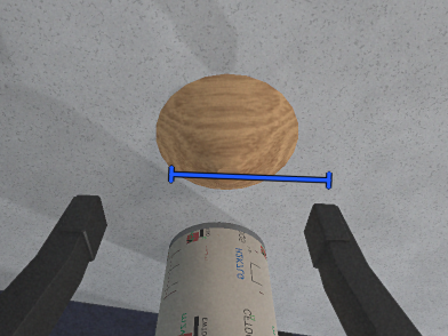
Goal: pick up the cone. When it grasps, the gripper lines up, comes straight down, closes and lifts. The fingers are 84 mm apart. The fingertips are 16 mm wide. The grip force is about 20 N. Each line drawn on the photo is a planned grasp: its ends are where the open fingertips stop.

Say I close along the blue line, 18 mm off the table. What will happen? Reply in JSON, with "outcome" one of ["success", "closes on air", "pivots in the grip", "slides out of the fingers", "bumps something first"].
{"outcome": "slides out of the fingers"}
